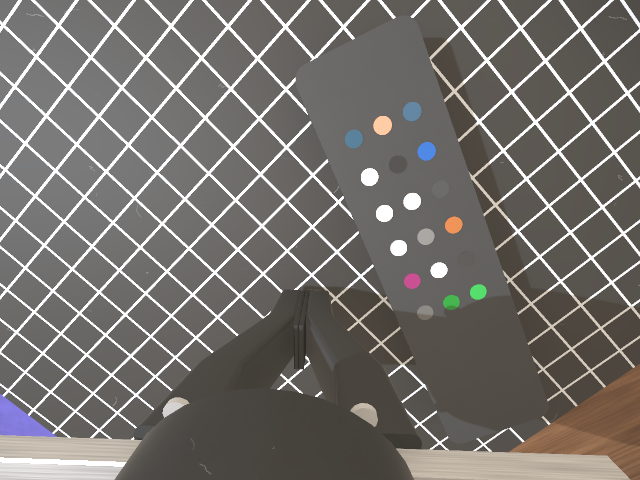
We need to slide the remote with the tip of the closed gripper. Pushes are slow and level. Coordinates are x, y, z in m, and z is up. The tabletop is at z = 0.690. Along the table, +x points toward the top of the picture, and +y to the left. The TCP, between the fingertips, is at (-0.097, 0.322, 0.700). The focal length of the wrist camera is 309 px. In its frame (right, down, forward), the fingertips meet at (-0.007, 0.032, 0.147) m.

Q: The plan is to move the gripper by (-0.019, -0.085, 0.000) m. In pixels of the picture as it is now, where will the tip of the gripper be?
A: (483, 346)

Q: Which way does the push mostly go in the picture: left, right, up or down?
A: right

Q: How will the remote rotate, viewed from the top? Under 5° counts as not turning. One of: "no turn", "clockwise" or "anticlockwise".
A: anticlockwise
